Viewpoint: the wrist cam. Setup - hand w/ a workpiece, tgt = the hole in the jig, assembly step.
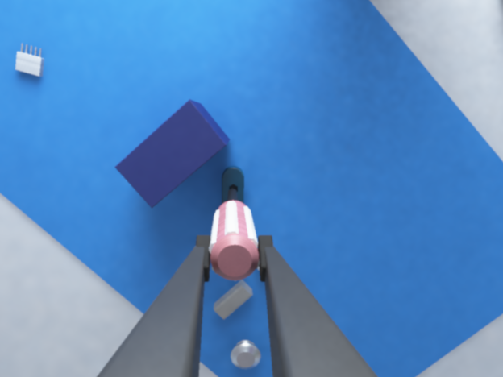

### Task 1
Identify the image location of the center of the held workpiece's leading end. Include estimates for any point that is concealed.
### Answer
(232,192)

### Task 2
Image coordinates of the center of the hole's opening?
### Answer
(233,189)

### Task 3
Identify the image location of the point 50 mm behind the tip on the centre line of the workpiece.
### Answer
(232,207)

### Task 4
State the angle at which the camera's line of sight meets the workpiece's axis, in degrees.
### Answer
11 degrees

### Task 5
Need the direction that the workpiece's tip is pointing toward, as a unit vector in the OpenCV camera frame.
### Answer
[0.00, -0.28, 0.96]

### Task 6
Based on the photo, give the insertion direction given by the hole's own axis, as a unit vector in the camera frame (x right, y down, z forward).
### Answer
[0.03, -0.28, 0.96]

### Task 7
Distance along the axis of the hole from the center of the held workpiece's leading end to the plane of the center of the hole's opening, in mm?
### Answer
Hard to tell when looking along the axis: roughly 0 to 31 mm. A look from the side would settle it.

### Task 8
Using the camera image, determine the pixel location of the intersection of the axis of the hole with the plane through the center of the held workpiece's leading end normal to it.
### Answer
(232,191)

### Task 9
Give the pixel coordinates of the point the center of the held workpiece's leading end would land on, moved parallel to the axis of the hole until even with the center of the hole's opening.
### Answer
(232,189)

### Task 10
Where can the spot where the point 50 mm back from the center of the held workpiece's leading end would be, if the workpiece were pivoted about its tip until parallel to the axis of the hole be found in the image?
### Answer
(230,207)

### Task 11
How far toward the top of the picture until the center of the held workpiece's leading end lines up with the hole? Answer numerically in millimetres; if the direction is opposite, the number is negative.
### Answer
0.8

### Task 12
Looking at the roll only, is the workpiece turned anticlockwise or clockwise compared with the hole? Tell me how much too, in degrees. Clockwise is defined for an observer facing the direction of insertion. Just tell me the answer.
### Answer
0 degrees
